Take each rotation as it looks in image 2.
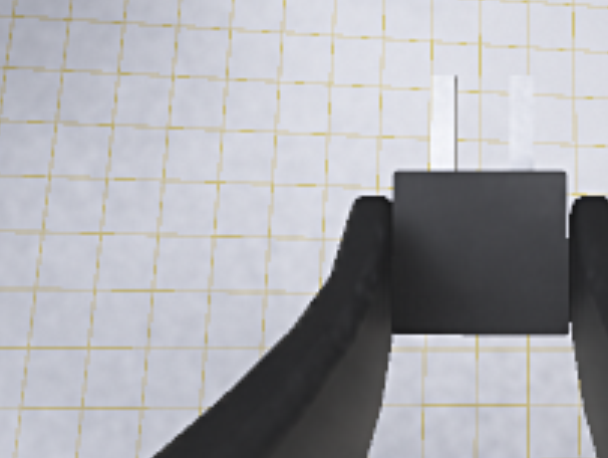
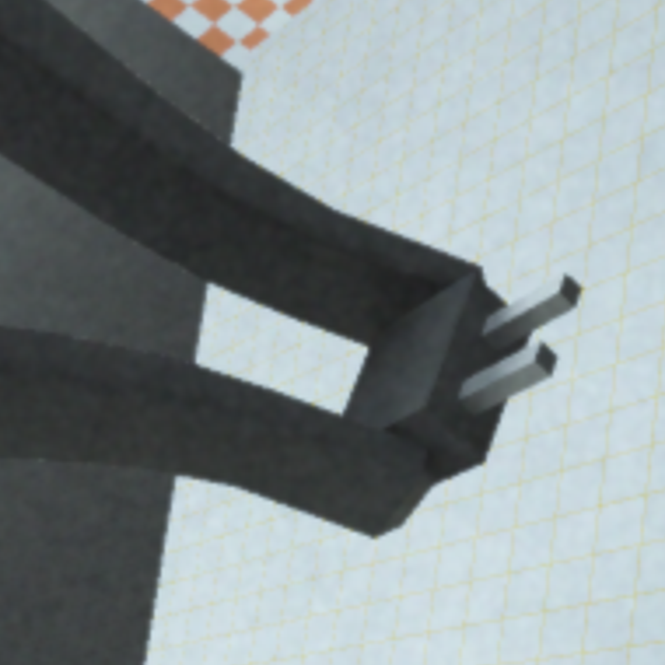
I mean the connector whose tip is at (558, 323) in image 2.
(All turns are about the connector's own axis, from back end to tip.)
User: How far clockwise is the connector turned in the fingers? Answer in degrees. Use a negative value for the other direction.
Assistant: 4
